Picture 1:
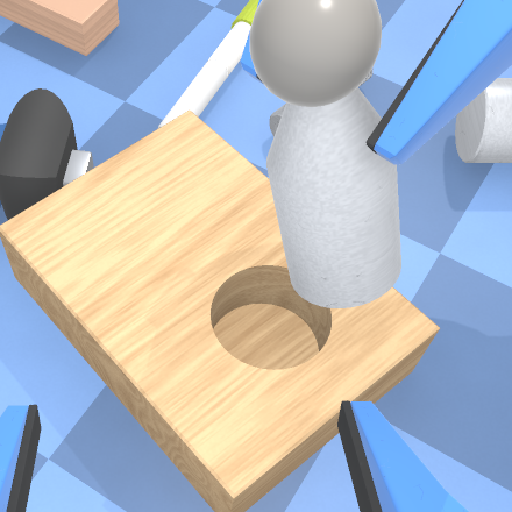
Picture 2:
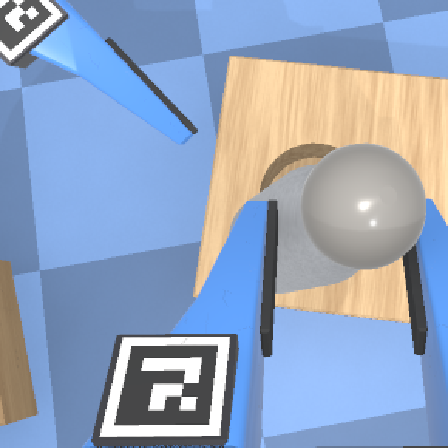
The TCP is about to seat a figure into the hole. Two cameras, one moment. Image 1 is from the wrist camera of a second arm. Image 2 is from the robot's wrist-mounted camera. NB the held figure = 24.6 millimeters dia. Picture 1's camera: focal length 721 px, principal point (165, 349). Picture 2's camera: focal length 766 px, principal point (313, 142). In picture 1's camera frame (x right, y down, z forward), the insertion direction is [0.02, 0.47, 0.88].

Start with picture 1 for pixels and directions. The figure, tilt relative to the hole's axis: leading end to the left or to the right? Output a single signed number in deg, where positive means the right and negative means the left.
18

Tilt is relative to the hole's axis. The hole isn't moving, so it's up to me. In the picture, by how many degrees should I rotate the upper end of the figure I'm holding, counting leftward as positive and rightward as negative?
-18°

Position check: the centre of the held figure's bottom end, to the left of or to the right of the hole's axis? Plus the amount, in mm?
right, 13.4 mm

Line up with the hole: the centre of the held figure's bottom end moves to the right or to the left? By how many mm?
left, 13.4 mm

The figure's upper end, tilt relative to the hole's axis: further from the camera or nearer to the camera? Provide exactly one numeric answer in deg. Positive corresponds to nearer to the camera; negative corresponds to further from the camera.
-7

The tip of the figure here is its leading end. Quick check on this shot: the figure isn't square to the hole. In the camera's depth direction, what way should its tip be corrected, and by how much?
Away from the camera, 7°

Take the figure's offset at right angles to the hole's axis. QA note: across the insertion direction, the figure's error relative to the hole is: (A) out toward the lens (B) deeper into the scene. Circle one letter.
B

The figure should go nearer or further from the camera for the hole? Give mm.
Nearer, 8.1 mm.

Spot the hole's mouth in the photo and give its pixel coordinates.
(270, 315)

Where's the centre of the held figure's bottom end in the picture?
(344, 269)

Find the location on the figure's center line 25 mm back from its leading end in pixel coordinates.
(333, 181)

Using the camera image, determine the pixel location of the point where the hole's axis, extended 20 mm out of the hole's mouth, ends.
(281, 268)

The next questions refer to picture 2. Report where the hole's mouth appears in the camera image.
(314, 197)

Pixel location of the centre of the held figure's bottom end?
(277, 242)

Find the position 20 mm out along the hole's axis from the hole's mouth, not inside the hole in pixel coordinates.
(312, 184)

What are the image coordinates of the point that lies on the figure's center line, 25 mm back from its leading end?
(309, 228)

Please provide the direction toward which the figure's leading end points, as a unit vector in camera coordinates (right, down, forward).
[-0.31, 0.23, 0.92]

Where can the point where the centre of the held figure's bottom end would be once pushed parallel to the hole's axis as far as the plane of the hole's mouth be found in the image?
(281, 247)

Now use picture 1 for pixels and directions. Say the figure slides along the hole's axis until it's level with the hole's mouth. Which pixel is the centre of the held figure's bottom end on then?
(332, 302)

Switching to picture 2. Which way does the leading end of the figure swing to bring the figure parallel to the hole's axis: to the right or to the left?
right

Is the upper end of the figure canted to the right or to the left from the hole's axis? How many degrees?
right, 20°

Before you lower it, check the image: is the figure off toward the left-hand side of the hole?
Yes

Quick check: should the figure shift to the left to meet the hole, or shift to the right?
It should shift to the right.
